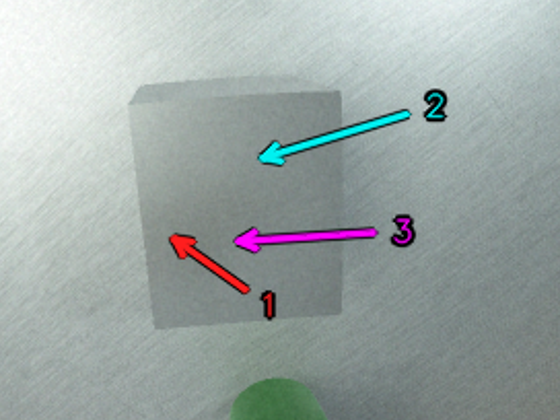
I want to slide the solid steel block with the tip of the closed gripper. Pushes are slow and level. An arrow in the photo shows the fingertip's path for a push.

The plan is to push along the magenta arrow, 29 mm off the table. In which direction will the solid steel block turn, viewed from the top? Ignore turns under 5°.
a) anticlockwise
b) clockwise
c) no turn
b
